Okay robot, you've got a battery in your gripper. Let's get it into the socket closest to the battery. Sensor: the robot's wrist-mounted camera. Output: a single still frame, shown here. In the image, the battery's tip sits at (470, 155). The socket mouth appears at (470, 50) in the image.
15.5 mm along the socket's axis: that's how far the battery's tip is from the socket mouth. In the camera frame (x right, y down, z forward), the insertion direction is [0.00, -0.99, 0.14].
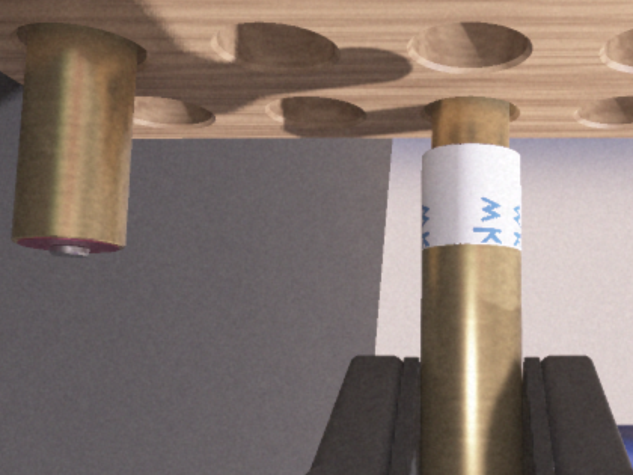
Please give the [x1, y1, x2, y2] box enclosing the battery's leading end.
[421, 141, 519, 168]

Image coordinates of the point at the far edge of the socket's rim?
(470, 72)

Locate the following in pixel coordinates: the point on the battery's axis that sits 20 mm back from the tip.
(471, 292)

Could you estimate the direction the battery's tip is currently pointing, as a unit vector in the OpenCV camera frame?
[0.00, -0.99, 0.13]

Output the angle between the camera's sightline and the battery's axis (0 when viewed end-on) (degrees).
74

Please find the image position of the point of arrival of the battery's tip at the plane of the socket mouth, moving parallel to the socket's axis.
(470, 53)

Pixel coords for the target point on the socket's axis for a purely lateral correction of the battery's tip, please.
(470, 153)

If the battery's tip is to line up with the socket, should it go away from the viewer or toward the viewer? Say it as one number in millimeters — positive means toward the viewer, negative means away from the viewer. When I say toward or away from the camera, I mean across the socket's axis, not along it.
+1.3

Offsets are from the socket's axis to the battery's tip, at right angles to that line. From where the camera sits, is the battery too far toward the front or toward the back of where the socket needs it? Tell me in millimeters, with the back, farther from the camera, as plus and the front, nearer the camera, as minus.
+1.3 mm

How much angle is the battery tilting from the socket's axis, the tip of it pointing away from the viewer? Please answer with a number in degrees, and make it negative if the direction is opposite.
0
